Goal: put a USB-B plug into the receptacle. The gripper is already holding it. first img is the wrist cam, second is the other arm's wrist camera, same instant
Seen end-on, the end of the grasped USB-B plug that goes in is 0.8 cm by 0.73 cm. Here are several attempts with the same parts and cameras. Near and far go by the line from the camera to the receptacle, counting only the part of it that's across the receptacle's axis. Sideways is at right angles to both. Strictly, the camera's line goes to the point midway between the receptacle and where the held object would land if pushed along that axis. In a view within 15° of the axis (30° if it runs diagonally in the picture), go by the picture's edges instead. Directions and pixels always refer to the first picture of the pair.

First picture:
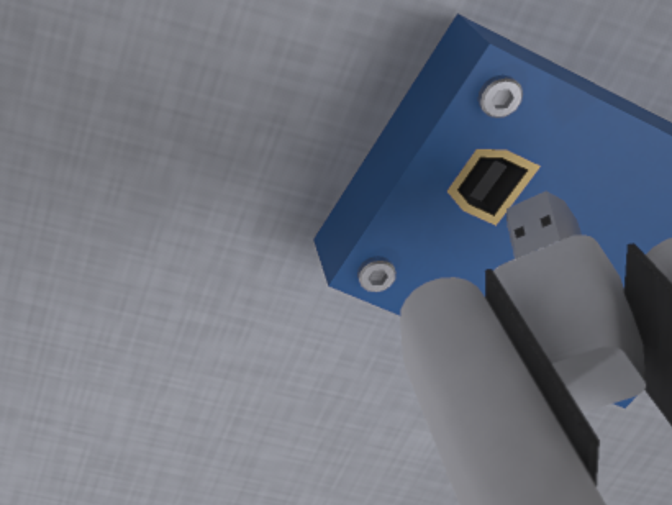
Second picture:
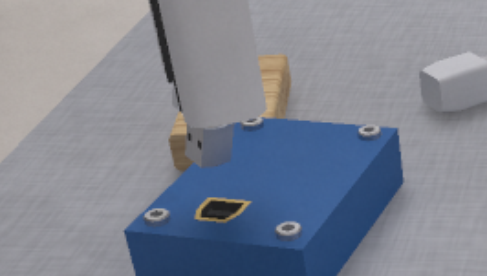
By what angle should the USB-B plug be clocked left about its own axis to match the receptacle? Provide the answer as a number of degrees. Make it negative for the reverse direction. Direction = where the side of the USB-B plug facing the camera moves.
25
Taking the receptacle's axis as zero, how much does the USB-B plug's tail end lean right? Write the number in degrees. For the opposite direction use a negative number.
-15
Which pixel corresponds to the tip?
[537, 215]
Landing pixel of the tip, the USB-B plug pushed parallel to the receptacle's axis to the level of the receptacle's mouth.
[507, 177]
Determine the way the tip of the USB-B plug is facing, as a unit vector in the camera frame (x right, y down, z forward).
[0.12, -0.72, 0.69]

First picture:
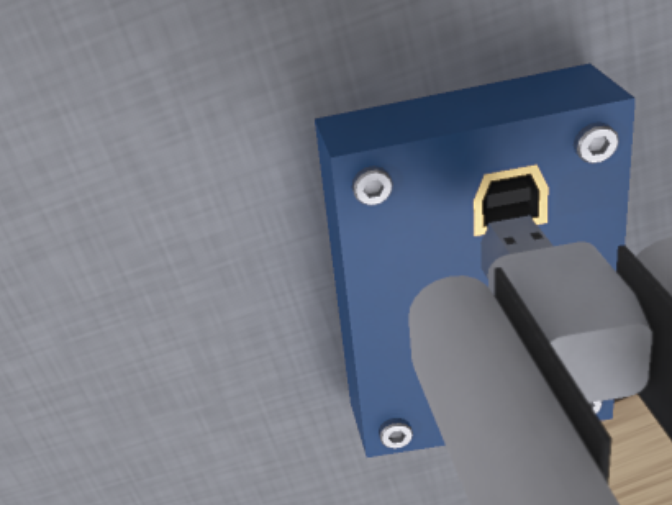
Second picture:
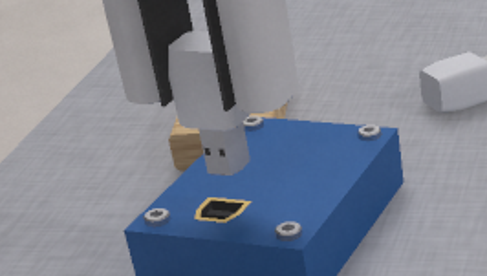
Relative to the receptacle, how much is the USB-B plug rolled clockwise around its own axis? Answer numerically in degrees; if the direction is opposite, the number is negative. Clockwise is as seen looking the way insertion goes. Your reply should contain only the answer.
0
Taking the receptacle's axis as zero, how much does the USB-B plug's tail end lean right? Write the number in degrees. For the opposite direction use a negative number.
0
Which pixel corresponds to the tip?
[508, 241]
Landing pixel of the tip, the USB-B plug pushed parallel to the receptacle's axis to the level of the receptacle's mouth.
[484, 205]
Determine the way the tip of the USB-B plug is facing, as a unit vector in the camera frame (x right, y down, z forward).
[0.00, -0.53, 0.85]

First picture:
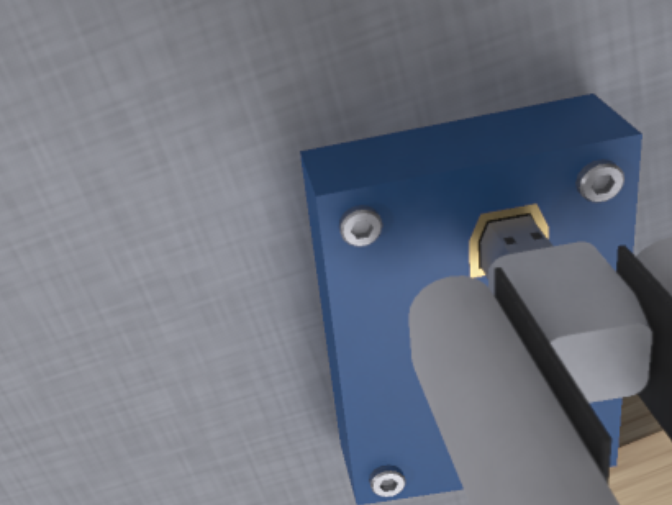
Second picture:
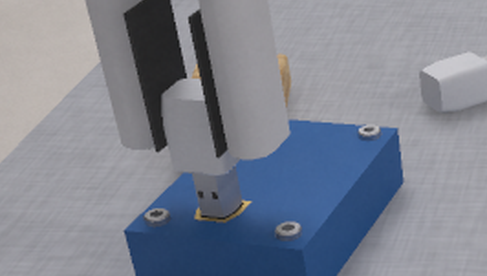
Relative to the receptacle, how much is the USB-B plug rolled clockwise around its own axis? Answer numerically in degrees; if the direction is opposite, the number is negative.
0
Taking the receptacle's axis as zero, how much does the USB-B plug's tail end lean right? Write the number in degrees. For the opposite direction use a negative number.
0
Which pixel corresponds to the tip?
[508, 241]
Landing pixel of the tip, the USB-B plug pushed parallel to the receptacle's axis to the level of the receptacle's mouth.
[508, 240]
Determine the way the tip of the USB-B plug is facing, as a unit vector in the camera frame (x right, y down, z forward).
[0.00, -0.53, 0.85]

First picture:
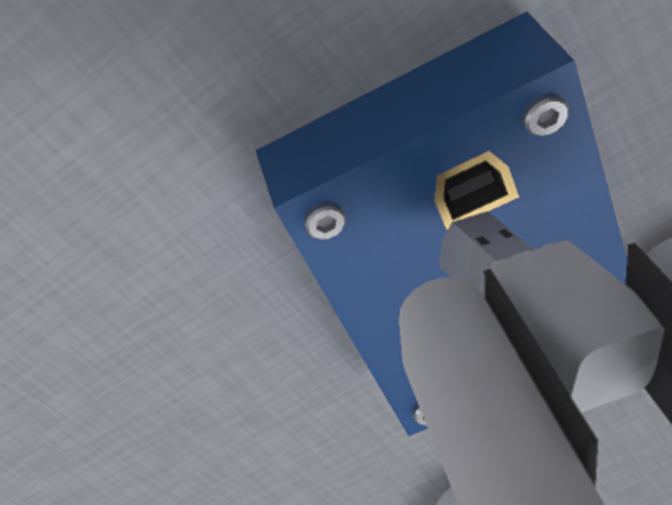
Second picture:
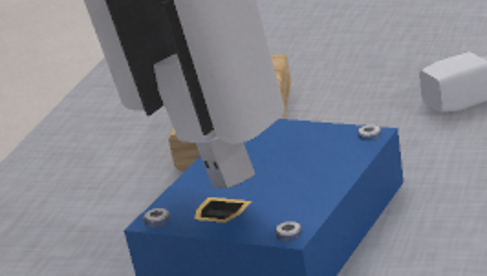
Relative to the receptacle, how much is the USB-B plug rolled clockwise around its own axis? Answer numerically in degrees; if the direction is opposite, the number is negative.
24
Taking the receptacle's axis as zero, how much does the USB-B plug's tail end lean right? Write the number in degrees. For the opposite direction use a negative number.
13
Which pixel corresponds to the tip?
[465, 236]
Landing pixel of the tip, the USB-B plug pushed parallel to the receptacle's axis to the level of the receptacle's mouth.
[448, 207]
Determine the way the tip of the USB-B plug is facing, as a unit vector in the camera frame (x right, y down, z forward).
[-0.33, -0.57, 0.75]
